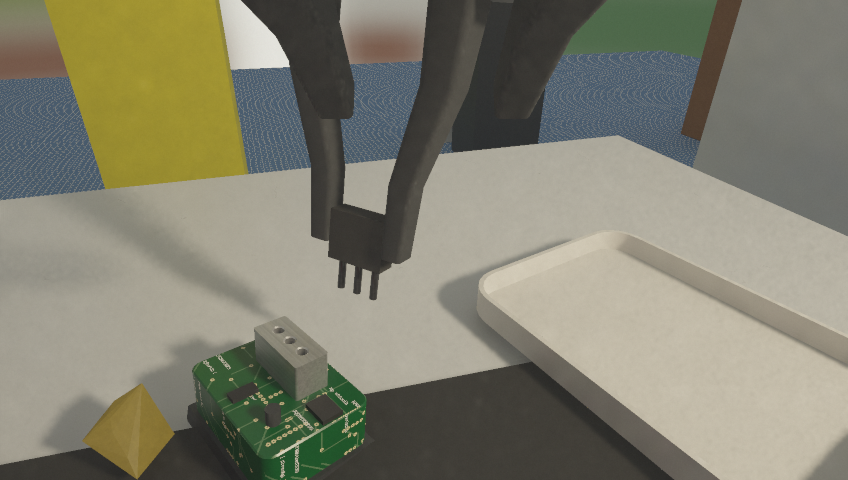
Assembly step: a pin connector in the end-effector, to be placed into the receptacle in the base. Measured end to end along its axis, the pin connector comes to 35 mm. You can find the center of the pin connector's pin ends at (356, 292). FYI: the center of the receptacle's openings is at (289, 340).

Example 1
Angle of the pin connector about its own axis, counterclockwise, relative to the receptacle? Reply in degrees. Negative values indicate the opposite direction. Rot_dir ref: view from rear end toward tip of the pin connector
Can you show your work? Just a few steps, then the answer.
Across its tip, its midline runs from (338, 285) to (375, 299)
Matched to the receptacle, that would run from (343, 284) to (371, 301)
So it's rolled about 17° counterclockwise
Final answer: +17
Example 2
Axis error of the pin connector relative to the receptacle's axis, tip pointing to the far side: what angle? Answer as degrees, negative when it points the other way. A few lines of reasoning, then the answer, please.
Tip at (356, 292)
30 mm back along its center line: (362, 224)
If it were straight, that would be at (359, 226)
The difference has a component of 2.6 px to the far side
At about 1.04 px/mm, that's 2.6 / 1.04 = 2.5 mm
Its rear end leans asin(2.5 / 30) = 5° that way, so its tip points to the near side
Final answer: -5
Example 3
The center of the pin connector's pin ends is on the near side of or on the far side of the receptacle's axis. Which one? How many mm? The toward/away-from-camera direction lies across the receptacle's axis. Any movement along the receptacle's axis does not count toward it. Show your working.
Tip at (356, 292), receptacle at (289, 340)
Gap along the axis ≈ 4.3 mm
Pushed straight in, it lands at (356, 301)
Its miss has a component of 37.0 px to the far side
Scale that way ≈ 1.46 px/mm
Offset = 37.0 / 1.46 = 25.3 mm
Final answer: far side, 25.3 mm
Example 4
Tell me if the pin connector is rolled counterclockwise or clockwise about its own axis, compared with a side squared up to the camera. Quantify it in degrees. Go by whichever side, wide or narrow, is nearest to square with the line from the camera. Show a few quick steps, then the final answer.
Across its tip, its midline runs from (338, 285) to (375, 299)
Square to the camera, that would run from (333, 290) to (379, 294)
So it's rolled about 33° clockwise
Final answer: clockwise, 33 degrees
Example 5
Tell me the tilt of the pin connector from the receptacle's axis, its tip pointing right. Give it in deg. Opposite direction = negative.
-3
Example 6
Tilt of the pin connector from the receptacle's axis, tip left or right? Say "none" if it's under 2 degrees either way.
left
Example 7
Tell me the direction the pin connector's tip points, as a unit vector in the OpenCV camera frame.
[-0.12, 0.93, 0.33]
